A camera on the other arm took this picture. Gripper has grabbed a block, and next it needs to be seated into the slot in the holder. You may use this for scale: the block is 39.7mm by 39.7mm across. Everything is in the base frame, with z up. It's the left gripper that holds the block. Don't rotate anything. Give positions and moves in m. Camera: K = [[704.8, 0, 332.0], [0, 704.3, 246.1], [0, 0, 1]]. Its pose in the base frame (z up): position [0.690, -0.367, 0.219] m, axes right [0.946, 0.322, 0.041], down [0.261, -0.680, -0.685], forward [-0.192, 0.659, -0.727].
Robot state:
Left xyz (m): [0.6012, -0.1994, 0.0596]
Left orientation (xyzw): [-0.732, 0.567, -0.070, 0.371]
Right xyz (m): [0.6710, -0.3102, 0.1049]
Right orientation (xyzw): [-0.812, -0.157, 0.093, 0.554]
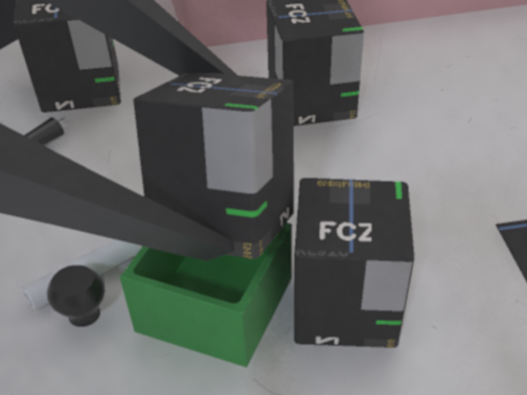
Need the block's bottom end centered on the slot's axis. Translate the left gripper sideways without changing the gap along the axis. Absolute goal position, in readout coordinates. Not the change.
[0.5964, -0.2040, 0.0596]

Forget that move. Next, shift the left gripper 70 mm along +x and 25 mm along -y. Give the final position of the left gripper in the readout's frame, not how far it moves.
[0.6712, -0.2244, 0.0596]
